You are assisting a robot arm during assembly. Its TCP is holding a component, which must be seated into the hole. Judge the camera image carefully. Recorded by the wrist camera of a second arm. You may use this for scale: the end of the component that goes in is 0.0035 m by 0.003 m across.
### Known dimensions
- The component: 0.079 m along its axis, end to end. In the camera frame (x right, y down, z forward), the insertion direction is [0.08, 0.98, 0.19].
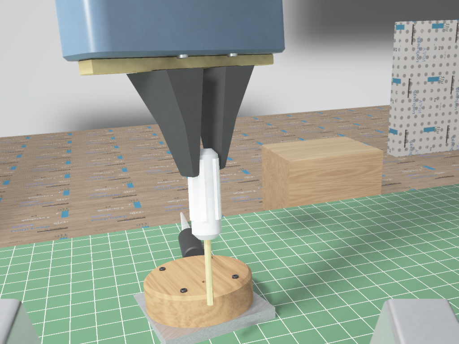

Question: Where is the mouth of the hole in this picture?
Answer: (205, 281)
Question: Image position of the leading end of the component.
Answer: (210, 304)
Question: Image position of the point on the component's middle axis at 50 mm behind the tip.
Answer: (205, 206)
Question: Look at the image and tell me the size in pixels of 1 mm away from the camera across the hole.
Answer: 0.7
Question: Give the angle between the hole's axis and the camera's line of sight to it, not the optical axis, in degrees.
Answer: 67 deg
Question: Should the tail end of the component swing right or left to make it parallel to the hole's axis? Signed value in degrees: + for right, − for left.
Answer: -2
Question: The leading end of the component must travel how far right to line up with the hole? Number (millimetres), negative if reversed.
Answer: -1.8
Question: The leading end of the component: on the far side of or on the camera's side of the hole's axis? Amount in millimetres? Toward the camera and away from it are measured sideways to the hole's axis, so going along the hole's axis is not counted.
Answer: Camera's side, 35.2 mm
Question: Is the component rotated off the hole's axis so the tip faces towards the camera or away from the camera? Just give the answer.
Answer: Towards
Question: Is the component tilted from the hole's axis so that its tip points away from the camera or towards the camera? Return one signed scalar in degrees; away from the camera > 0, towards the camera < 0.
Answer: -7
